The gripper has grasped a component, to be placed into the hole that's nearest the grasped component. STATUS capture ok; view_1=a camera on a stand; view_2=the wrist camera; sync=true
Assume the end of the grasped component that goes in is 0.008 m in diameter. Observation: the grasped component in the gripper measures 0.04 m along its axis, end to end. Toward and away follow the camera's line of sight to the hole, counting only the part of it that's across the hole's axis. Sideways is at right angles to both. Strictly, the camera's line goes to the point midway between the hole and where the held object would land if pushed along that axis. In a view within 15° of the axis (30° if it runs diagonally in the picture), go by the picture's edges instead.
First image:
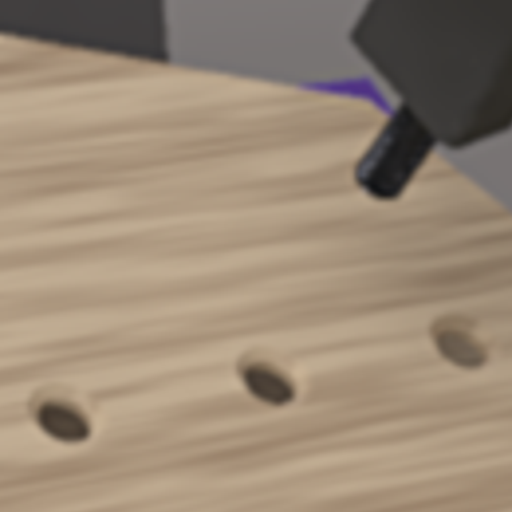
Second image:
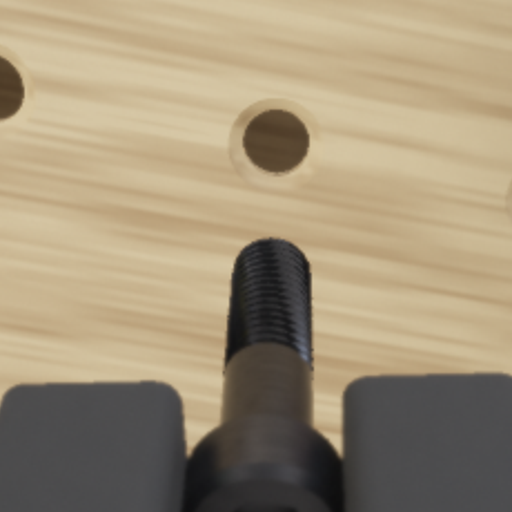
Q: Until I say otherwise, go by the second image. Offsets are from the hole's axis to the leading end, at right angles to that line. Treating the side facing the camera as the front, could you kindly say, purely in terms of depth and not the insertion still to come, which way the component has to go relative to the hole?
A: Toward the front
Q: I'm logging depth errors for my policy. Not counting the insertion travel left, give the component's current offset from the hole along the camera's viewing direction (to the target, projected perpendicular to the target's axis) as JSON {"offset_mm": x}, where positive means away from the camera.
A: {"offset_mm": 0.7}
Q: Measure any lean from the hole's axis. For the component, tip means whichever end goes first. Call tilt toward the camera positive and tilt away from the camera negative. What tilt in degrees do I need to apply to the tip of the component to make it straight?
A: -7.5°
